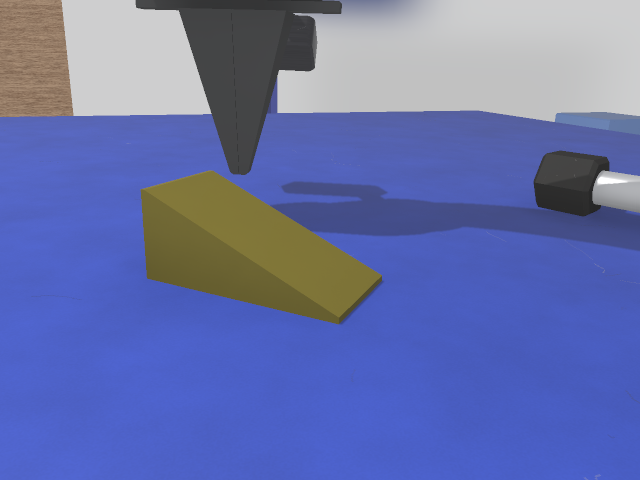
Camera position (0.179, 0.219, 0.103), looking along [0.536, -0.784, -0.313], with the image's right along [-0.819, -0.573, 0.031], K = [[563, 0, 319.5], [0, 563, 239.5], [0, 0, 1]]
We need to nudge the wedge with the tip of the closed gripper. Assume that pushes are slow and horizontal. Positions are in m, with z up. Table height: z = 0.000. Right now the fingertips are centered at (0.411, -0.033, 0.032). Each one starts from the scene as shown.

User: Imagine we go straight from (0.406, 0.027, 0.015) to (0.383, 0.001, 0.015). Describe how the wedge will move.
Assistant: It slides, and turns clockwise by about 30° (seen from above).

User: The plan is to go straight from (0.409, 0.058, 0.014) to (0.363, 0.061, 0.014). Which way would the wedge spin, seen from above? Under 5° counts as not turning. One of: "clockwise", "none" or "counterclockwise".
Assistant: counterclockwise

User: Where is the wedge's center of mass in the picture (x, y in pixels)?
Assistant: (239, 245)

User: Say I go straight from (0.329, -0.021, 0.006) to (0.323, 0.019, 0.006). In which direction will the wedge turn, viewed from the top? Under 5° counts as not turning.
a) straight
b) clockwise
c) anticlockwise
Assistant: b

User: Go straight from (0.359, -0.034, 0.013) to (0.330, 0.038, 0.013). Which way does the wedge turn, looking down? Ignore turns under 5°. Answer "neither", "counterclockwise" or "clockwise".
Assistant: clockwise

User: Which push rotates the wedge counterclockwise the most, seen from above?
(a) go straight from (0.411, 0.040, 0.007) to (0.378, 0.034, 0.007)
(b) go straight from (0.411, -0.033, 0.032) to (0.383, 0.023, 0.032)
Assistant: (b)

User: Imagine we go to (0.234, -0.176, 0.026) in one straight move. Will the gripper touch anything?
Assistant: No.

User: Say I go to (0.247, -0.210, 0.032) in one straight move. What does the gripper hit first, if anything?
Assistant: The dumbbell

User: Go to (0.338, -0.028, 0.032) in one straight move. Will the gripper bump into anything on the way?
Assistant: No
